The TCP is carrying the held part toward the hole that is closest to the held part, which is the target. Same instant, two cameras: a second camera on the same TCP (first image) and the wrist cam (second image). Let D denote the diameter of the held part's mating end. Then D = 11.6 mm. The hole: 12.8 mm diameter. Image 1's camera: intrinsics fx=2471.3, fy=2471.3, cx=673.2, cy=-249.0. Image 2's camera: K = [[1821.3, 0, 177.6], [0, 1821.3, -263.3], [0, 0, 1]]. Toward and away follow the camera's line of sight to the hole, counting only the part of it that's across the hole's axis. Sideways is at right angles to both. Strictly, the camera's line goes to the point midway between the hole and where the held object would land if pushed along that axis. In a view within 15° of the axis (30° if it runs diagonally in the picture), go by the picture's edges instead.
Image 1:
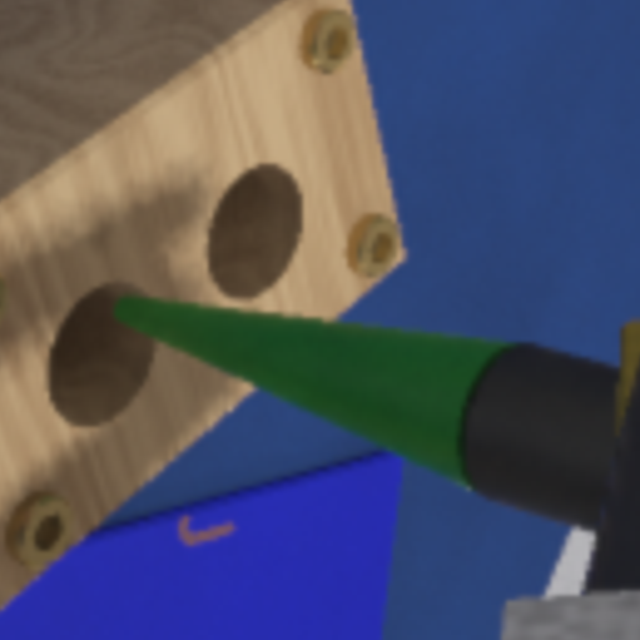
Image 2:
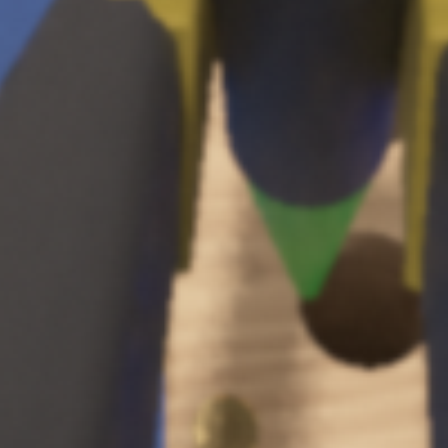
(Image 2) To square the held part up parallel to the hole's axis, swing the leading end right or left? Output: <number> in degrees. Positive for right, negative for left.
-1

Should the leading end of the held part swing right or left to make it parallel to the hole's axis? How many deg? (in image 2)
1 degree left

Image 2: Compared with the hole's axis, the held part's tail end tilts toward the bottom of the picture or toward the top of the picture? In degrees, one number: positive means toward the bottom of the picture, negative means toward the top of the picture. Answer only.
-2

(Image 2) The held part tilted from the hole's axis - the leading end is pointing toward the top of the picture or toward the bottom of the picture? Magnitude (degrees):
2 degrees down

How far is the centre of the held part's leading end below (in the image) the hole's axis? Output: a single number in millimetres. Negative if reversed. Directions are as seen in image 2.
0
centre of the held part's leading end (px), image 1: (123,308)
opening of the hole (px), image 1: (103,354)
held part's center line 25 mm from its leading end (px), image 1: (349,374)
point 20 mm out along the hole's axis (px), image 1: (271,414)
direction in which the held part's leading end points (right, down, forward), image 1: [-0.84, -0.09, 0.53]
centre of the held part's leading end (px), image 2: (306,285)
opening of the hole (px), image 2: (366,299)
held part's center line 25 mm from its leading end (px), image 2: (307,198)
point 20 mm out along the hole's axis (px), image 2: (376,242)
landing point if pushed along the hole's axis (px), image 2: (306,295)
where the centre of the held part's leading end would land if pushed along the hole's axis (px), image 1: (93,298)

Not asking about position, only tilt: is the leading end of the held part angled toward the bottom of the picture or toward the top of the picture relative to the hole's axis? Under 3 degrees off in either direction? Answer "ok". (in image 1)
ok

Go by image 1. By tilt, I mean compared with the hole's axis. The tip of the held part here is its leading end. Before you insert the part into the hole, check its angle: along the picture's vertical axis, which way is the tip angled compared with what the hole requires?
Down
